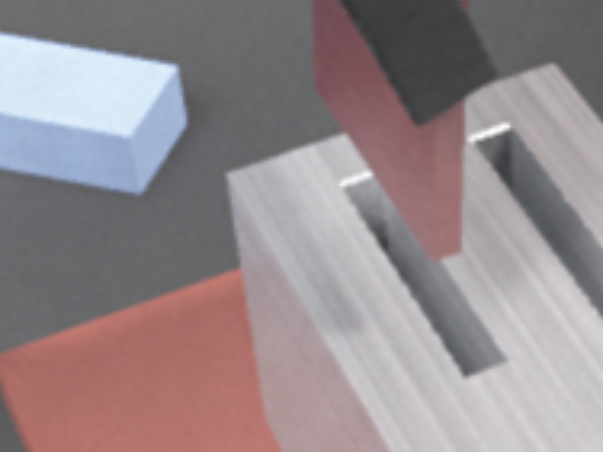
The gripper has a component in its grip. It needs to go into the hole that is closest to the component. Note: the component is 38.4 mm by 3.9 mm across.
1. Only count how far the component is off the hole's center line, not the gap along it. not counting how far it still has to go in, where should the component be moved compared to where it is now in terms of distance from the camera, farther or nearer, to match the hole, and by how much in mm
nearer, 3.4 mm

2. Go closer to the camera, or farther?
Closer.

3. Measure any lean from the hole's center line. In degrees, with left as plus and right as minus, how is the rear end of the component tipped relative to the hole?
-4.4°

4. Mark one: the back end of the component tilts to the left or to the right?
right

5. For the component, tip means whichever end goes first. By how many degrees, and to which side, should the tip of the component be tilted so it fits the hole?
4.4° to the right

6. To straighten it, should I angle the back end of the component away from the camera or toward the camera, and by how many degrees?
Toward the camera, 2.4 degrees

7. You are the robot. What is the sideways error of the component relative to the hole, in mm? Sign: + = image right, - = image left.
-3.5 mm
